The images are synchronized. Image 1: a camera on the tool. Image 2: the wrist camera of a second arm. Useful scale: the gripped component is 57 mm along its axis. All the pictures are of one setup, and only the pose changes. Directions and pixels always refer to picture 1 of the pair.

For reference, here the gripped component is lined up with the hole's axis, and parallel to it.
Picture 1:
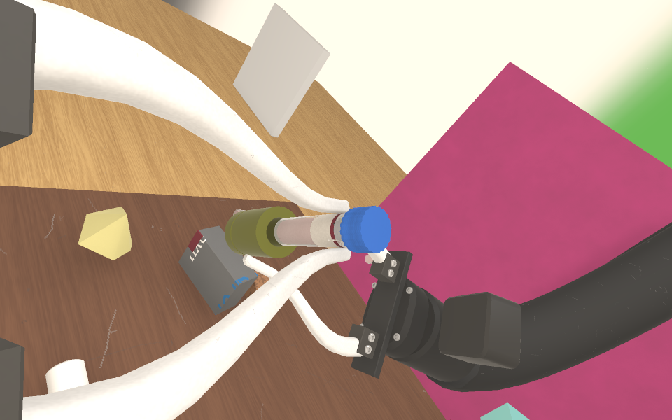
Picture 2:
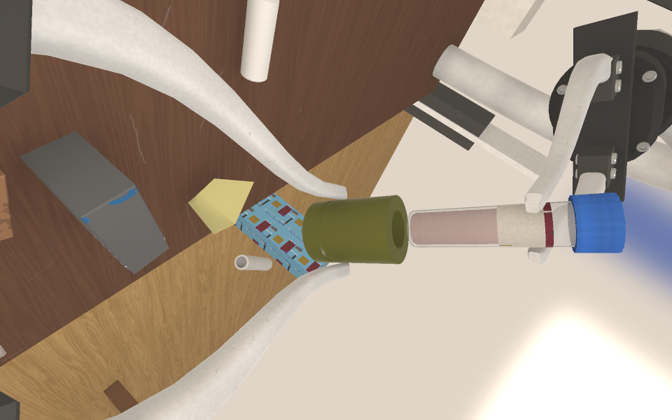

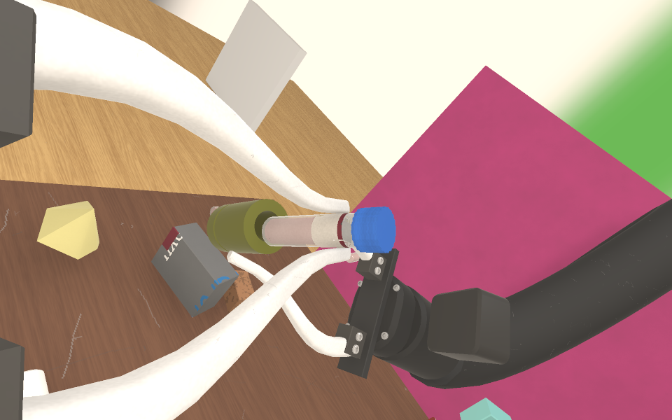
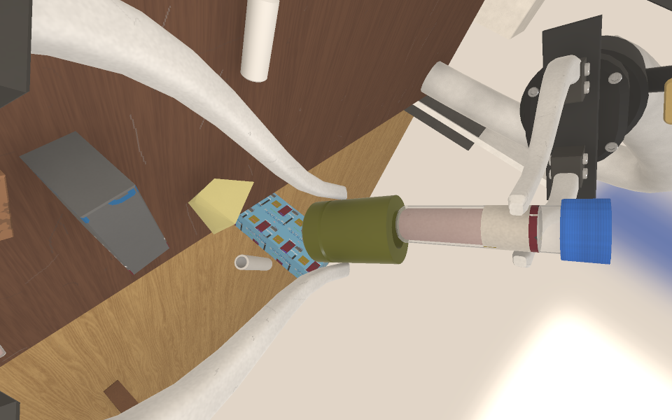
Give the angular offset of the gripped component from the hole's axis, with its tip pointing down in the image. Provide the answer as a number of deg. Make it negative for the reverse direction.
-1
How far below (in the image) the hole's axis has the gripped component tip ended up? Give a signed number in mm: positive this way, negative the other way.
2
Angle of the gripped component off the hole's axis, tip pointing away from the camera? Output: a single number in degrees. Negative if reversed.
-9
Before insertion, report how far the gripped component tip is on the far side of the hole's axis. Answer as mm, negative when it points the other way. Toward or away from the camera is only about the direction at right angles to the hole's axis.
0
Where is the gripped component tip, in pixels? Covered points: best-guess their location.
(271, 231)

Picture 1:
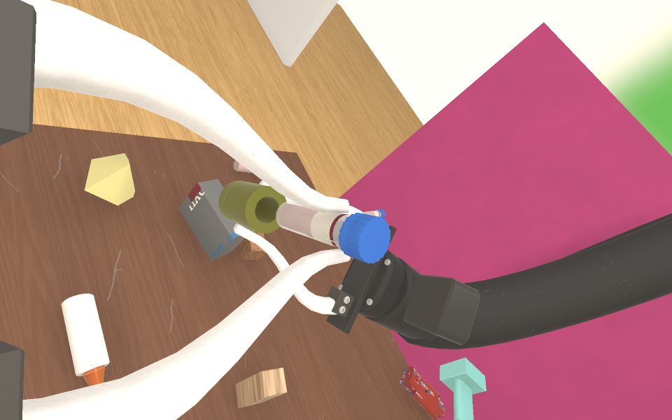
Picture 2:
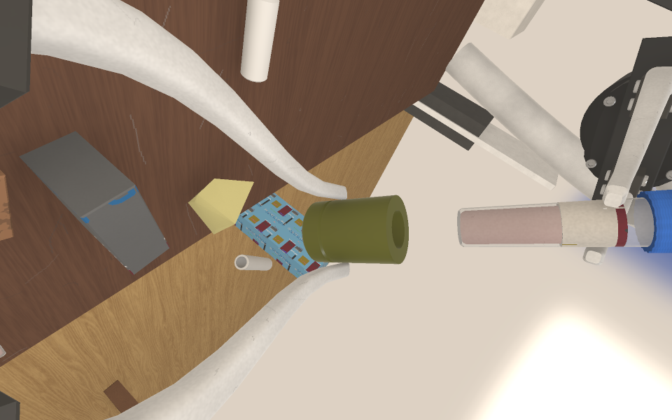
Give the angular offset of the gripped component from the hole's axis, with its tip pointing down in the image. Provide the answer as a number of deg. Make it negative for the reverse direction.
0
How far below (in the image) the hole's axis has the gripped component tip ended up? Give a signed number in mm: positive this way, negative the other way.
-1
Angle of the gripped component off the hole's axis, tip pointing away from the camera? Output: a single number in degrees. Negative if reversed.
1
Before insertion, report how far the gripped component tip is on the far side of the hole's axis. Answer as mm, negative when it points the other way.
-2
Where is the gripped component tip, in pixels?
(287, 214)

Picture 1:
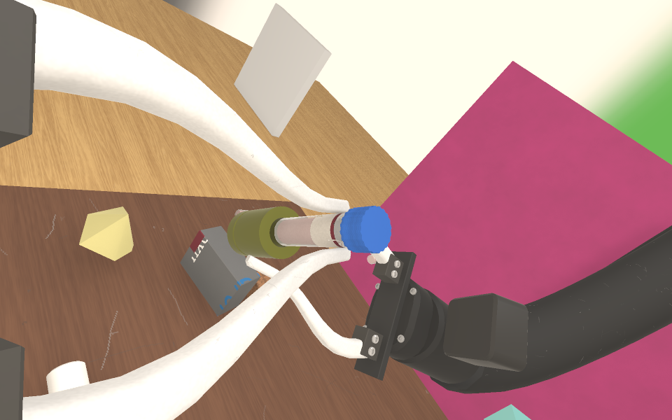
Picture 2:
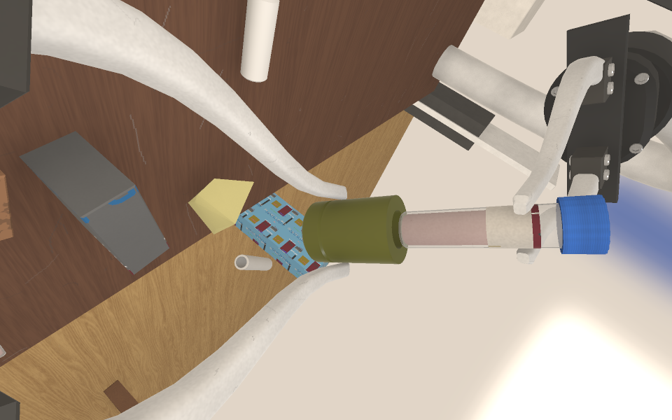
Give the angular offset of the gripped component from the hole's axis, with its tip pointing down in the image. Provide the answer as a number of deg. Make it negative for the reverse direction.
0
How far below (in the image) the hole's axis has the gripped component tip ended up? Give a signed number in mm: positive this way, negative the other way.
0
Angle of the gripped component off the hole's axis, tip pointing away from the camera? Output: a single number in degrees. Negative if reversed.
0
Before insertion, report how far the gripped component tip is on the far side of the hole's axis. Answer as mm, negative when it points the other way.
0
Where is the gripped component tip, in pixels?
(285, 231)

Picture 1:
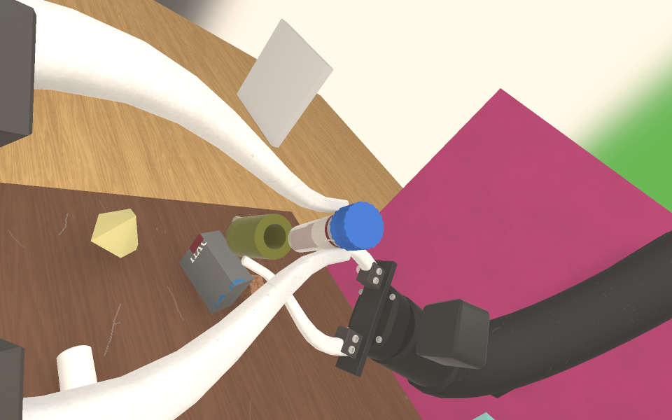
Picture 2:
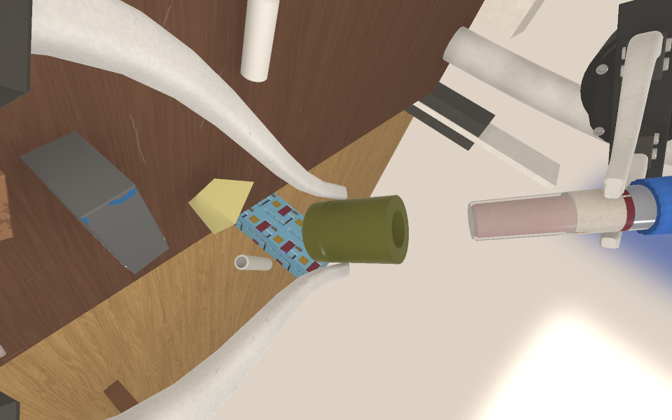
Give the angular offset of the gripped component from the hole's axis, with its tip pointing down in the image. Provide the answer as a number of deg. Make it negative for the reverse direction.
5
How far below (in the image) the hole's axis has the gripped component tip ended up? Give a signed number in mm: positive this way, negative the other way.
1
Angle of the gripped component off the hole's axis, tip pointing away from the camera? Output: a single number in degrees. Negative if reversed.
14
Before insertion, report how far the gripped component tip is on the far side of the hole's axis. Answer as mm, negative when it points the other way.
-2
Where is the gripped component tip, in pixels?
(299, 238)
